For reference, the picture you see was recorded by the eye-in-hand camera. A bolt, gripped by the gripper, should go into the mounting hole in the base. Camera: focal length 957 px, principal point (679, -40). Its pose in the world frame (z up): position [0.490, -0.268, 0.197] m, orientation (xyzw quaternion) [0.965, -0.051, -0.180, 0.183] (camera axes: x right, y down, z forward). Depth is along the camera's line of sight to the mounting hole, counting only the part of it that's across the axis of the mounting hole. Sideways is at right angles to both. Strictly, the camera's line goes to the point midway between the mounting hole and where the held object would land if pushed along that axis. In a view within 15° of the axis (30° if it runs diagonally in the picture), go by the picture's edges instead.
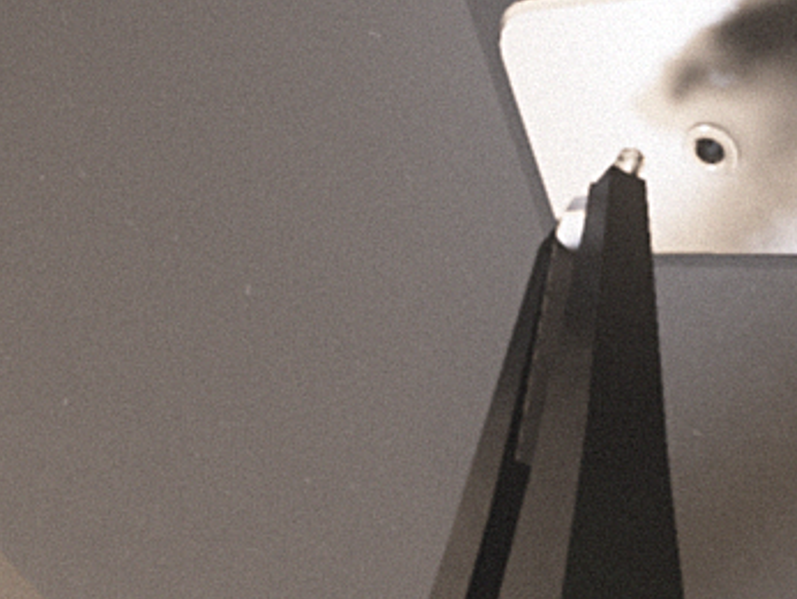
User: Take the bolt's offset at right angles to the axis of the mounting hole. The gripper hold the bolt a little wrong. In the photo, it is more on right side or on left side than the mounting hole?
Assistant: Left side
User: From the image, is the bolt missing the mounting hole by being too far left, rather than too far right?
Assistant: Yes
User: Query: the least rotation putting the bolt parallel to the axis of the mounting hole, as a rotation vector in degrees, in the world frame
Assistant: [1, -2, 0]
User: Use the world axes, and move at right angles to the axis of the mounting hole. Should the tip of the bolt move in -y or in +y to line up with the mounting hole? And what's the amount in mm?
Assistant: 4.0 mm -y
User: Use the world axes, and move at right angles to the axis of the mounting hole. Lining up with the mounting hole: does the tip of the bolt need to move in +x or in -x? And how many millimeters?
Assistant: 9.3 mm +x
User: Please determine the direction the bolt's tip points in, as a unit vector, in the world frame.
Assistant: [-0.03, -0.01, -1.00]
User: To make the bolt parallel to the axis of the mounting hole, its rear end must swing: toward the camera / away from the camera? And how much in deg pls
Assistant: Hard to tell from this view: probably between 6 degrees toward and 23 degrees away. I'd look again from closer, or from another side.
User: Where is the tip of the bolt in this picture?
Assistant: (633, 158)
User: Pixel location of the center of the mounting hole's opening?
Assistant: (708, 153)
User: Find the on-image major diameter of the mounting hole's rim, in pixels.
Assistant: 33
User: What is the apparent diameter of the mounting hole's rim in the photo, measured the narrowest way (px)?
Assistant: 26
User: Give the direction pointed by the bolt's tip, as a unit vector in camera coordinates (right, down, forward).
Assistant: [0.30, -0.36, 0.88]
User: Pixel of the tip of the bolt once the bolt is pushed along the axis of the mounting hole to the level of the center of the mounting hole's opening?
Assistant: (651, 131)
